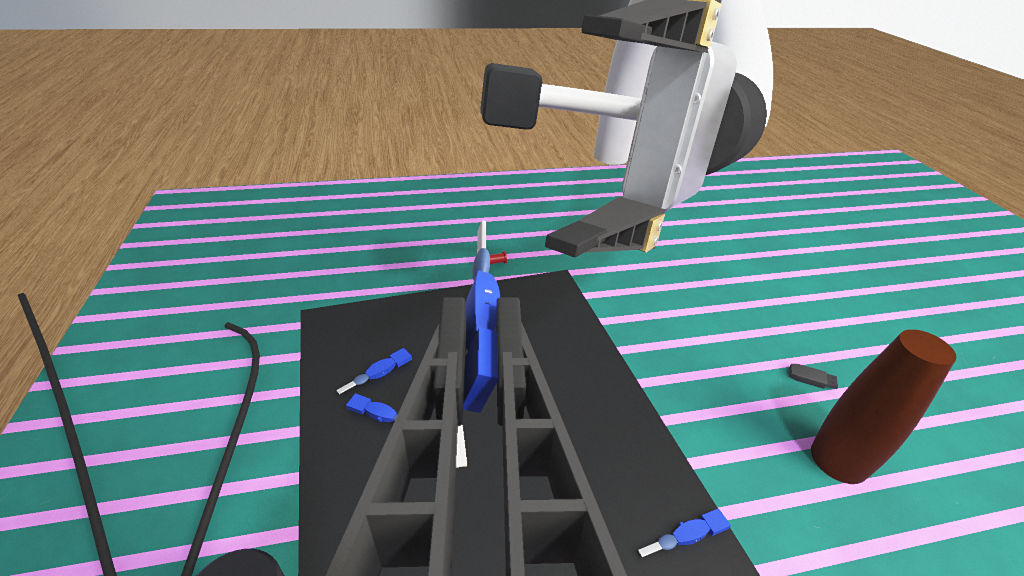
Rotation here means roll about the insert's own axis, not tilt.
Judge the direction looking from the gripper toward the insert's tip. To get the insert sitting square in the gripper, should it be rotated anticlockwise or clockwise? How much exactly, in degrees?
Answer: 19° anticlockwise
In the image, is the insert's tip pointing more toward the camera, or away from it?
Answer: Away
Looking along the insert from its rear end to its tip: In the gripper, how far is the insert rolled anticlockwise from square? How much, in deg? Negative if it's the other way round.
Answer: -19
